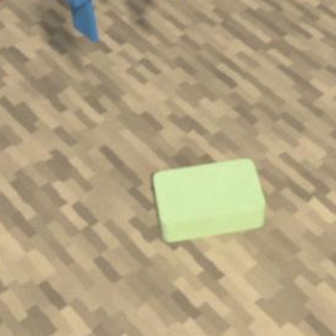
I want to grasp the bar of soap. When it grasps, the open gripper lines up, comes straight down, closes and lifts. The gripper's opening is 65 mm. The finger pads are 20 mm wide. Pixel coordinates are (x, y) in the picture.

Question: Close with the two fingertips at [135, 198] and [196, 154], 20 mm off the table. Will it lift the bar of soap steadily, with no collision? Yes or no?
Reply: No
